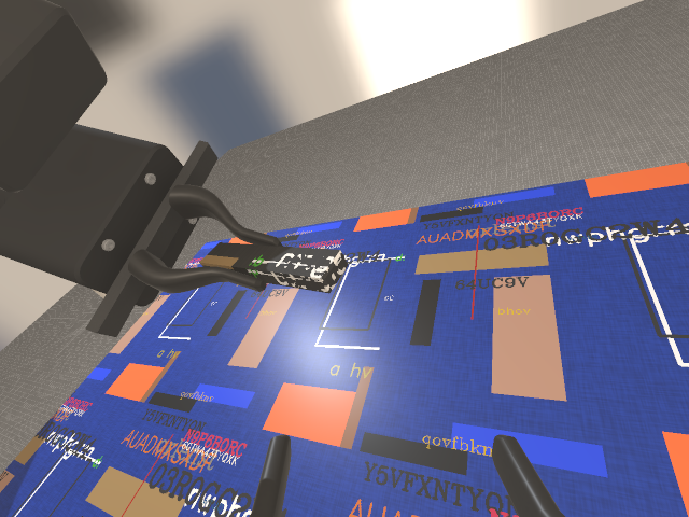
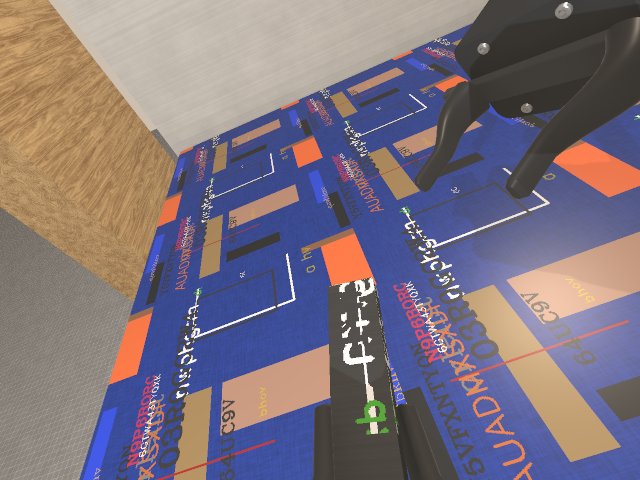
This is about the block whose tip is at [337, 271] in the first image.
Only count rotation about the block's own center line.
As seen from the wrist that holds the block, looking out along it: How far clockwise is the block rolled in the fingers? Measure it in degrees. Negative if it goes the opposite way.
-19.0
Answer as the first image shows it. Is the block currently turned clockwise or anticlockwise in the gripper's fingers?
clockwise
